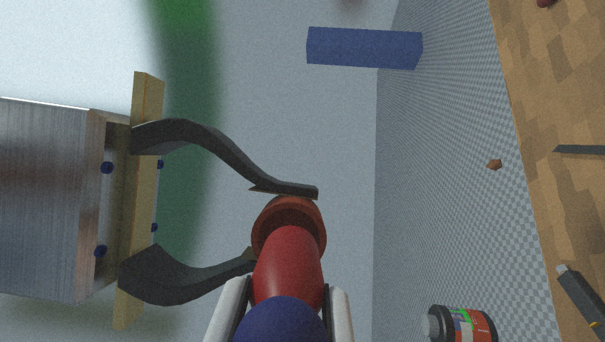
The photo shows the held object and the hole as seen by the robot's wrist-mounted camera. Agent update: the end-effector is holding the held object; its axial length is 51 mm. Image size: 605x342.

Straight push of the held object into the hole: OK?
Yes. It's lined up and straight, so push it straight in.
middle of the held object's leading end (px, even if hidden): (290, 252)
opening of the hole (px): (288, 239)
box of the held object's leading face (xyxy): [264, 226, 316, 277]
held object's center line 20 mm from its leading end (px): (287, 281)
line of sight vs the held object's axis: 22 degrees
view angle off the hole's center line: 19 degrees
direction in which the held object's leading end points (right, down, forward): [-0.01, -0.08, 1.00]
